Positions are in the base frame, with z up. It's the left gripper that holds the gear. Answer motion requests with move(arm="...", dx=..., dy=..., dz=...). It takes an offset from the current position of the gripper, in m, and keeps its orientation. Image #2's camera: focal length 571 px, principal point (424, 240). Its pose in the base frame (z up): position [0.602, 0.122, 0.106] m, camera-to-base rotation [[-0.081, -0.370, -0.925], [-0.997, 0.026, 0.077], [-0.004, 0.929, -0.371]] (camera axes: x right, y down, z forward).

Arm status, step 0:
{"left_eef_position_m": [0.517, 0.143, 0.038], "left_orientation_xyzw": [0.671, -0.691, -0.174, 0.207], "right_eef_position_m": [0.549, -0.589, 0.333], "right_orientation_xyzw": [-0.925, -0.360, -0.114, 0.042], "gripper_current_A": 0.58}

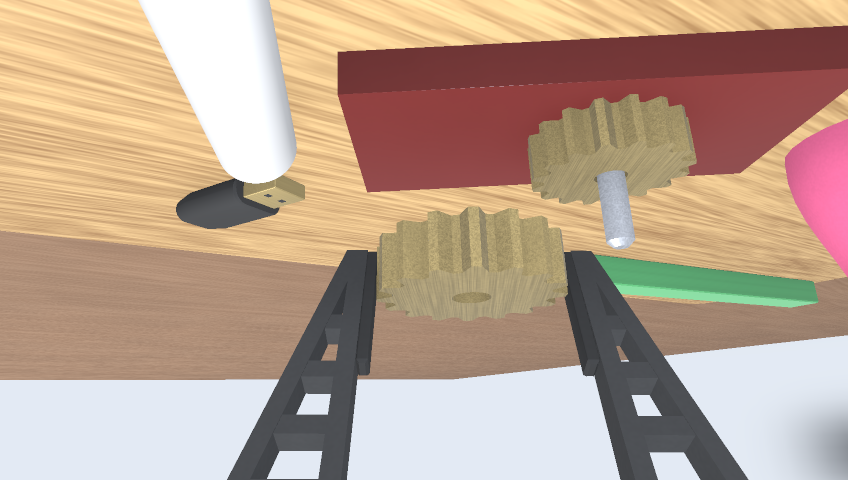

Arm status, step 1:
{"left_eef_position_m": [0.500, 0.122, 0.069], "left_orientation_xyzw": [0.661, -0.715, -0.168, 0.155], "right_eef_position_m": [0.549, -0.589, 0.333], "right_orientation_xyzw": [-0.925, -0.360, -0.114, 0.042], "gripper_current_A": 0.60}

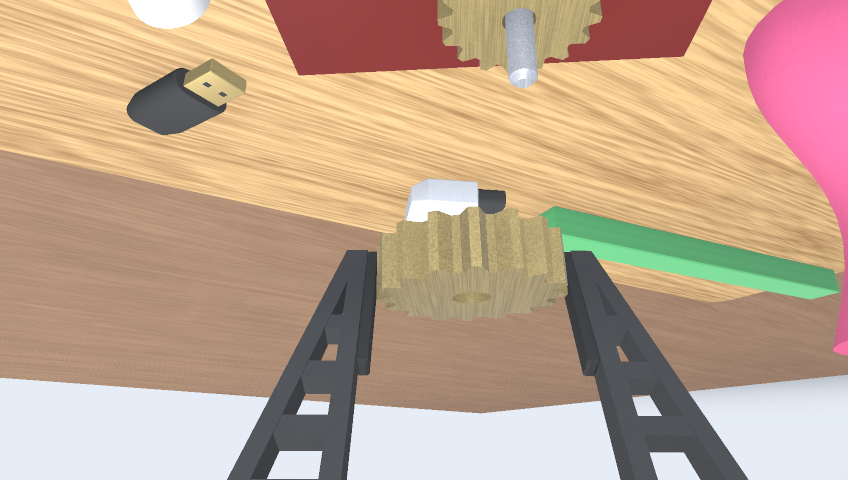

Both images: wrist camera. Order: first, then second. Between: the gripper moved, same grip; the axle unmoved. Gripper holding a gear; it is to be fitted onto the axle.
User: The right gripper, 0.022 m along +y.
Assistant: move(arm="right", dx=0.000, dy=0.022, dz=0.000)
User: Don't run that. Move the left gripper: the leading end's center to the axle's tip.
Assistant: move(arm="left", dx=0.004, dy=-0.012, dz=-0.032)
